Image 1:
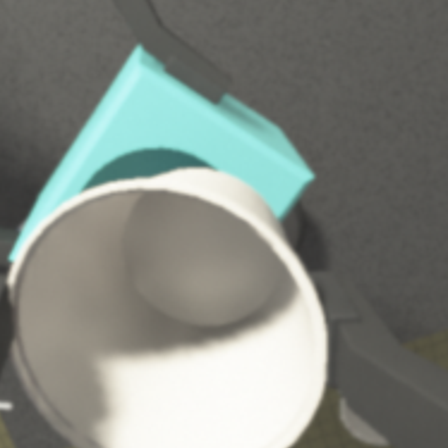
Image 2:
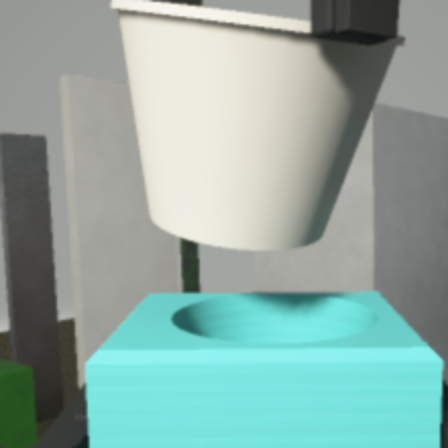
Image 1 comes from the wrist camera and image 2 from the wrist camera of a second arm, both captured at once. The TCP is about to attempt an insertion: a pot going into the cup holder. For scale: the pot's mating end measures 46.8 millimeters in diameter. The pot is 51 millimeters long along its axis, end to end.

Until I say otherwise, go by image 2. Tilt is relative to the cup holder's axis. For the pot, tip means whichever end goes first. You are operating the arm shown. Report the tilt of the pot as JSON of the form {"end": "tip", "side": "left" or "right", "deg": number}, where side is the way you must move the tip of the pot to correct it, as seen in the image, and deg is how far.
{"end": "tip", "side": "right", "deg": 7.3}
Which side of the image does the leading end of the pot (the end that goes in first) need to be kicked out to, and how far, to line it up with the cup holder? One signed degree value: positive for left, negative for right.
-7.3°
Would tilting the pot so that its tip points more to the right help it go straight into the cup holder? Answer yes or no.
yes
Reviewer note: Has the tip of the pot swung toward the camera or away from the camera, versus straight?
The tip has swung 11.8° away from the camera.
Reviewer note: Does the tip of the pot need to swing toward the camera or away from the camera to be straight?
The tip needs to swing 11.8° toward the camera.
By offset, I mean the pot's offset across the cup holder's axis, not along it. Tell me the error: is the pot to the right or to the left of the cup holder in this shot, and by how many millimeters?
To the left, 9.5 millimeters
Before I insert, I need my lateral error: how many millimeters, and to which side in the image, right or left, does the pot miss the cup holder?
9.5 mm, left
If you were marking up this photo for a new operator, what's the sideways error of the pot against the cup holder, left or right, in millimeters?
Left, 9.5 mm
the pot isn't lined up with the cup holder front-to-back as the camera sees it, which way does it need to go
forward, toward the camera
